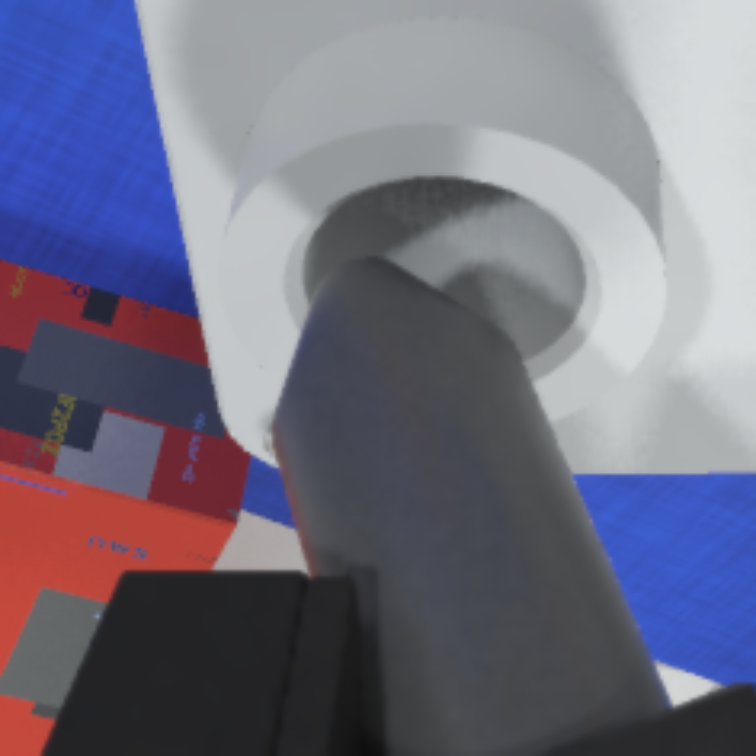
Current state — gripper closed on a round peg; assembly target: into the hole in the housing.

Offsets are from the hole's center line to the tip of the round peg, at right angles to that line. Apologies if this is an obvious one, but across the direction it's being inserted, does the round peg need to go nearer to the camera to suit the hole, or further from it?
further
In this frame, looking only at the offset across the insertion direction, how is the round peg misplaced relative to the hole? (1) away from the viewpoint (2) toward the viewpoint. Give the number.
2
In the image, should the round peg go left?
No
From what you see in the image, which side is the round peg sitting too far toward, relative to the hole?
The left
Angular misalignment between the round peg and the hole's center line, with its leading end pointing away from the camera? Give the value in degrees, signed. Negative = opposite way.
-2
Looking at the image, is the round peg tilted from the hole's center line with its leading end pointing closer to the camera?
Yes
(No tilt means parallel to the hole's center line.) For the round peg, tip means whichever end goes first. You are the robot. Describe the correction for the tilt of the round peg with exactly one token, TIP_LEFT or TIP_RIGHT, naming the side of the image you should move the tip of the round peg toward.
TIP_RIGHT
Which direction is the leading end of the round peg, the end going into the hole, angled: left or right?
left
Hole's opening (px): (443, 293)
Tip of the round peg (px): (358, 288)
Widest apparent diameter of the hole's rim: 286 px
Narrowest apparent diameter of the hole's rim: 199 px
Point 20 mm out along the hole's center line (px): (417, 583)
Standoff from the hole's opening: 3.7 mm
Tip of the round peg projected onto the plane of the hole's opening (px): (365, 242)
